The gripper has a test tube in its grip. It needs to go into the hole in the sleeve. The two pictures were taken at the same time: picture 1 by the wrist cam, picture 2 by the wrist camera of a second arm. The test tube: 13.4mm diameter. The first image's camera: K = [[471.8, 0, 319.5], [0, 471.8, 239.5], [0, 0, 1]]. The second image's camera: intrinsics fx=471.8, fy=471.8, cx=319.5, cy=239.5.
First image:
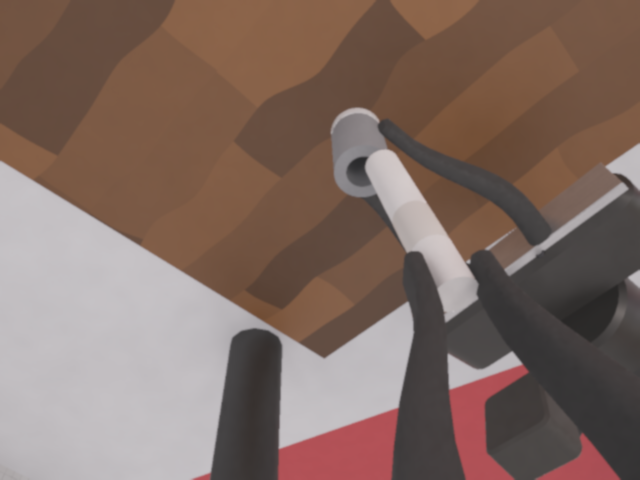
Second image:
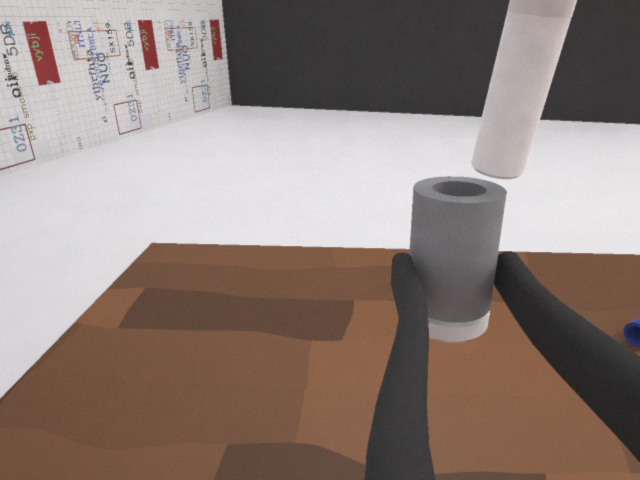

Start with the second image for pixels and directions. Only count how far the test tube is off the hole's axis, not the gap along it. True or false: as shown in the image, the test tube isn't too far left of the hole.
True
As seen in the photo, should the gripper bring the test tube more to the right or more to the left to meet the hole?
It should bring it more to the left.
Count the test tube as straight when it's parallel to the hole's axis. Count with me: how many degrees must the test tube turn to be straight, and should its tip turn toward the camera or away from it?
7 degrees, toward the camera.
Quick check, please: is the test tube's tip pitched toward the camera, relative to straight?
No
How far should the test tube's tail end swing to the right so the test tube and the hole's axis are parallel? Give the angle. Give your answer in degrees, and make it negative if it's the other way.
-7
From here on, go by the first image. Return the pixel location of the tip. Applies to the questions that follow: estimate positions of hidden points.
(381, 163)
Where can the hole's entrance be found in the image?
(363, 171)
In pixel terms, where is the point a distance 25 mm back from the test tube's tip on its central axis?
(400, 197)
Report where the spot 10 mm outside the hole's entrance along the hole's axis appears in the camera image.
(365, 183)
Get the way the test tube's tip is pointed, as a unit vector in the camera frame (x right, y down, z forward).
[-0.17, -0.61, 0.78]
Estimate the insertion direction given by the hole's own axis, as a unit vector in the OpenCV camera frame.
[-0.01, -0.59, 0.81]
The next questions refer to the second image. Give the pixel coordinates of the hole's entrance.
(459, 188)
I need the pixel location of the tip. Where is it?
(496, 169)
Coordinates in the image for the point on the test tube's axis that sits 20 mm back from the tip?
(517, 93)
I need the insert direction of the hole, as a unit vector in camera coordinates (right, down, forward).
[0.02, 0.92, 0.40]
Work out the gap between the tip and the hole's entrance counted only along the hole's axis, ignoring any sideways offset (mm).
5.3
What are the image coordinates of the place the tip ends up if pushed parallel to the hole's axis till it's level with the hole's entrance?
(493, 188)
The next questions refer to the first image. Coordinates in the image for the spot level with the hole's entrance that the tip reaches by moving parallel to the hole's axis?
(379, 157)
